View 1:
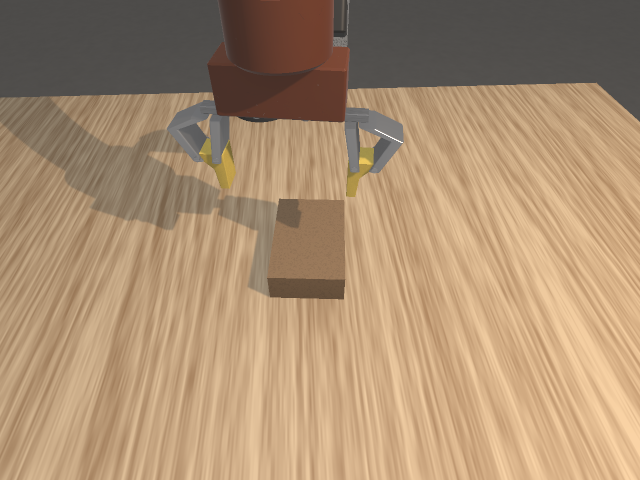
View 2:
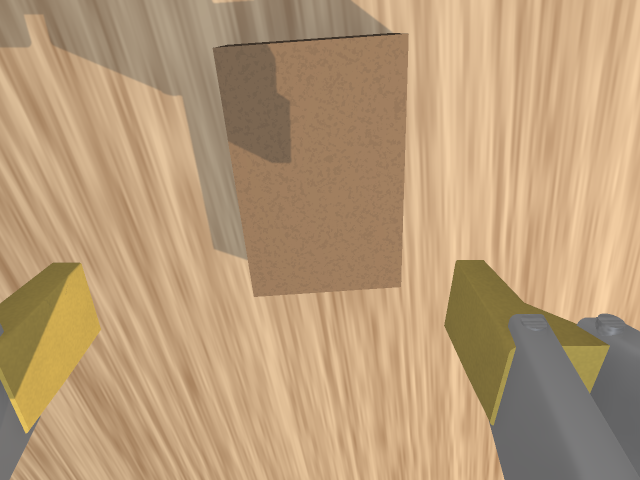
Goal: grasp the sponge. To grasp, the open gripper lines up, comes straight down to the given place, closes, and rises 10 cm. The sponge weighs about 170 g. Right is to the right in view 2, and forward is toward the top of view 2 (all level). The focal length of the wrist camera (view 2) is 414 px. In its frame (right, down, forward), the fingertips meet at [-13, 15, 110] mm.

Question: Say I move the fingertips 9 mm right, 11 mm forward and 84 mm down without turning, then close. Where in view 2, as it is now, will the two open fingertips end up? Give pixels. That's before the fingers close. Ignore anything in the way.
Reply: [197, 163] and [415, 163]

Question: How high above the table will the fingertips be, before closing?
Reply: 12 mm

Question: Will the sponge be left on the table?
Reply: No
